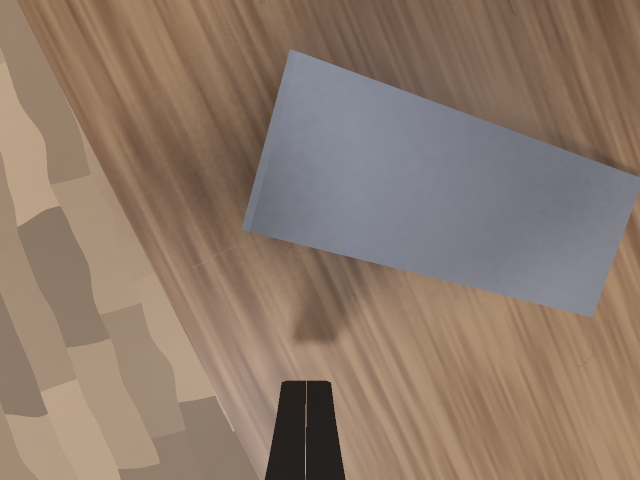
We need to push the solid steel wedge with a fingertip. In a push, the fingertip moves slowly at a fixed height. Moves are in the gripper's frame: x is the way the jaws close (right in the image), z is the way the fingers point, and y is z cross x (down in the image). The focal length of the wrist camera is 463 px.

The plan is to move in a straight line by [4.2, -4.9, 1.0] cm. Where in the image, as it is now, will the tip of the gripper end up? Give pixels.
[463, 211]

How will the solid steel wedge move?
It slides, and turns counterclockwise by about 25° (seen from above).

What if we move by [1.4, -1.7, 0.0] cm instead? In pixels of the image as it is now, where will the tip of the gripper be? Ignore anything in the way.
[358, 333]
